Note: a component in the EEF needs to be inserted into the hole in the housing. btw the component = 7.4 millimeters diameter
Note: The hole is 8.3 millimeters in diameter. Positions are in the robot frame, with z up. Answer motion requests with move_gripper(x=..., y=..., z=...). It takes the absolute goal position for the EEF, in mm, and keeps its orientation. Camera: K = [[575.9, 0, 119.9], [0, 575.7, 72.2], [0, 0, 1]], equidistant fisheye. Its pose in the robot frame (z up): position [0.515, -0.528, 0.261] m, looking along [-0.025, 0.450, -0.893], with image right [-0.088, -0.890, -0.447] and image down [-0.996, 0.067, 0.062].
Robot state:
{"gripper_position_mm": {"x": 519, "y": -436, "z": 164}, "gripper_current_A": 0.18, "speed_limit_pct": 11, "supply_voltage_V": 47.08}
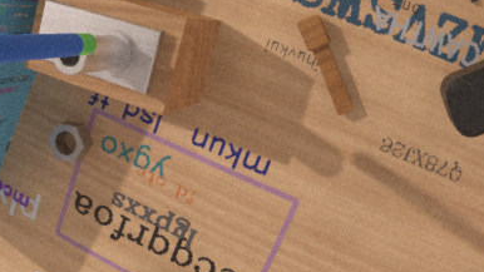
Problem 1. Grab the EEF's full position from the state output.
{"x": 519, "y": -436, "z": 164}
